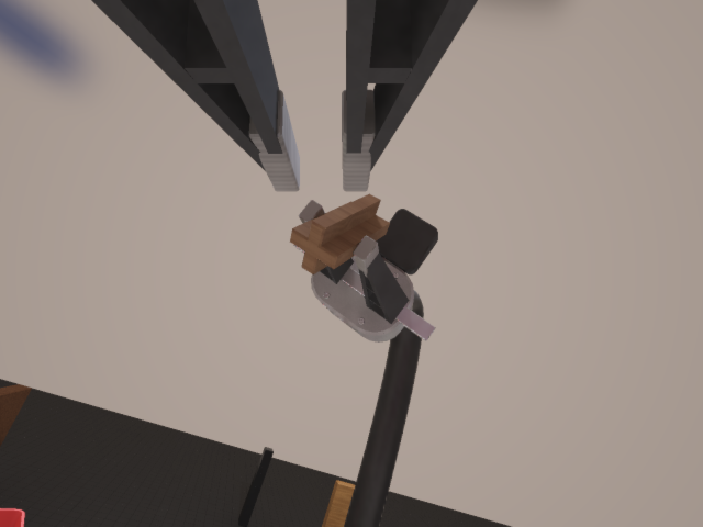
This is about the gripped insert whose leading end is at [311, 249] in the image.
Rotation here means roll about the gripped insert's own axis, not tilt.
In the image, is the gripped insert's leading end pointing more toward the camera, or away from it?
Toward
